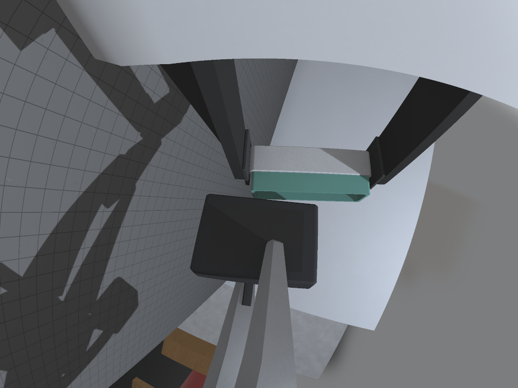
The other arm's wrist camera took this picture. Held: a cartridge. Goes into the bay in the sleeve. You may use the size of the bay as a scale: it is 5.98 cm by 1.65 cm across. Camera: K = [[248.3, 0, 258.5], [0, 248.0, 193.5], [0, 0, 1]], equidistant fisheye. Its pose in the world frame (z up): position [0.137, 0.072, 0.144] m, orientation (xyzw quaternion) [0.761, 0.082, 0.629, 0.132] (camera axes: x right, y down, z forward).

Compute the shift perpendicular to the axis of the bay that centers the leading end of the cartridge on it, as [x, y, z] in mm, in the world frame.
[3.1, 7.1, 24.8]

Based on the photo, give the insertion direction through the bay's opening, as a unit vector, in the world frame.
[0.29, 0.91, -0.30]

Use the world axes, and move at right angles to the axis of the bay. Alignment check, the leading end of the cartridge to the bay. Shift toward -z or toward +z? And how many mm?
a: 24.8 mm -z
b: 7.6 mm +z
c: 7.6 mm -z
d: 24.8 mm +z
d

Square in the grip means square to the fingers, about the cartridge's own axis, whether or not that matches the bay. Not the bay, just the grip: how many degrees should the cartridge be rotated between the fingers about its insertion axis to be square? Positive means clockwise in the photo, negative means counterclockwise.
24°

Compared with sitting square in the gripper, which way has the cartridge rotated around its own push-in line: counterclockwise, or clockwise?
It has rotated counterclockwise, by 24 degrees.

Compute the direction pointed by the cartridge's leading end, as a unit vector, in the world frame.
[0.55, 0.80, -0.24]

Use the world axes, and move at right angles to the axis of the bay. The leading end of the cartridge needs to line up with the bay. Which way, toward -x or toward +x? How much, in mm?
Unclear from this view: somewhere between 3.0 mm -x and 7.0 mm +x. A closer look or another angle would help.

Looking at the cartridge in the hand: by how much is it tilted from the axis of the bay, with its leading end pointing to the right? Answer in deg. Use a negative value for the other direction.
+2

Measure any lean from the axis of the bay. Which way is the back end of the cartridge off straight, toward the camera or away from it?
Toward the camera, by 16°.

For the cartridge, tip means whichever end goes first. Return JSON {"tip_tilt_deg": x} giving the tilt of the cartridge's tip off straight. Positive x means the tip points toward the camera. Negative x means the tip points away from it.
{"tip_tilt_deg": -16}

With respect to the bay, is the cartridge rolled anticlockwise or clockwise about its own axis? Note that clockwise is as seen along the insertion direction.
Clockwise
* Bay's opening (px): [310, 196]
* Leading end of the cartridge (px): [261, 205]
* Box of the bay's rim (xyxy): [253, 190, 367, 201]
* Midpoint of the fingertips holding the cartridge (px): [260, 248]
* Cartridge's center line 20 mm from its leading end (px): [257, 240]
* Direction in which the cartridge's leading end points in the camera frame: [0.11, -0.86, 0.50]
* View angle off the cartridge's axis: 62°
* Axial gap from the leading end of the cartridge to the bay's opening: 5.3 mm
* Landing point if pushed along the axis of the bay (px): [262, 195]
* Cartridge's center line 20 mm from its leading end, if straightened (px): [260, 242]
